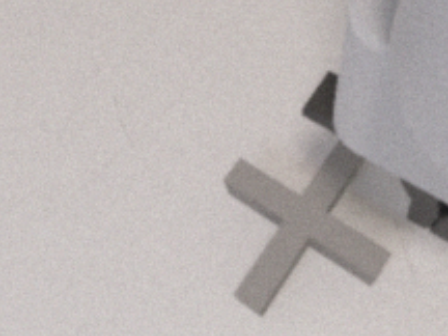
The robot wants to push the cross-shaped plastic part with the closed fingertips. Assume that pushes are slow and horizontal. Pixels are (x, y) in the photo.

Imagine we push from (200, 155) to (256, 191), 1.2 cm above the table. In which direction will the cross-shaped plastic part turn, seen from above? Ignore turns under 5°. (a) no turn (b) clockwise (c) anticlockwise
a
